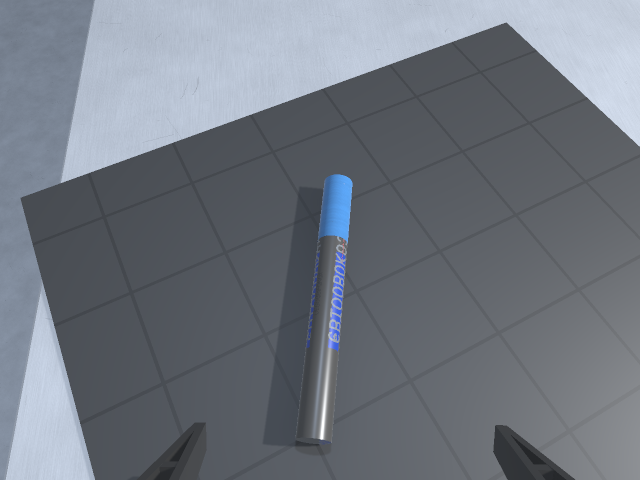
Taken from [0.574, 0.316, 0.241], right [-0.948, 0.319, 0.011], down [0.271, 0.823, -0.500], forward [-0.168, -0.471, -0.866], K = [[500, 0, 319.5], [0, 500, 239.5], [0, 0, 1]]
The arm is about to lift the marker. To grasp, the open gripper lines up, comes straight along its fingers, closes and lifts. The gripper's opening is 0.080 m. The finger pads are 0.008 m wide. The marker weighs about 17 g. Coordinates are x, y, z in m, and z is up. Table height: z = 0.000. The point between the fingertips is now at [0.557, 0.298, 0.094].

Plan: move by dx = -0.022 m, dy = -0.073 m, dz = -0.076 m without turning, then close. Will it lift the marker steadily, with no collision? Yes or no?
No
